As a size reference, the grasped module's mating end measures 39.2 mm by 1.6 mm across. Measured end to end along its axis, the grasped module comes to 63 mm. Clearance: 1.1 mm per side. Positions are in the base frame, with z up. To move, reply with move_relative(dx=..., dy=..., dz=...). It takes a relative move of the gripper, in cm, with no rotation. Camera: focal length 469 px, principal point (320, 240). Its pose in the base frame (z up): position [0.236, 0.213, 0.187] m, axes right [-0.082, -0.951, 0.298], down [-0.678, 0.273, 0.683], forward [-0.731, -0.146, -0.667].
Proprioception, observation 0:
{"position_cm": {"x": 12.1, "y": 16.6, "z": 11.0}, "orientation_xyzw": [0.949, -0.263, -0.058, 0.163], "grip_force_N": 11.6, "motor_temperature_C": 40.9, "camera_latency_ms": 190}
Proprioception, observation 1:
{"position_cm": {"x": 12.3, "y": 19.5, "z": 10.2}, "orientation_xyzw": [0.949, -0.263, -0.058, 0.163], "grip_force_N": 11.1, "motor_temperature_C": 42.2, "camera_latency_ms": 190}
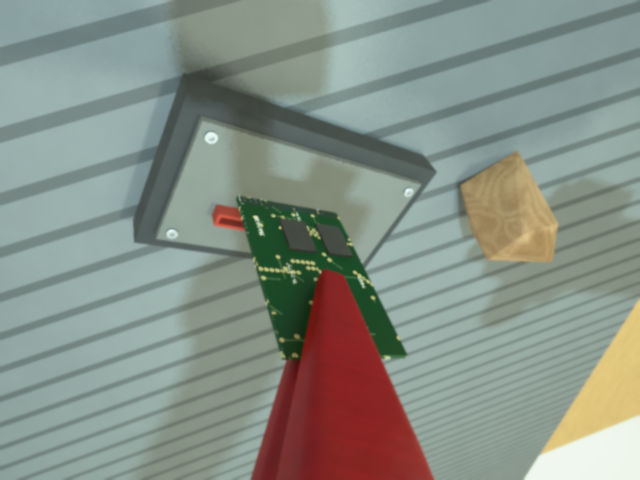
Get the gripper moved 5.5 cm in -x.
move_relative(dx=-5.5, dy=0.0, dz=0.0)
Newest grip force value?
11.1 N
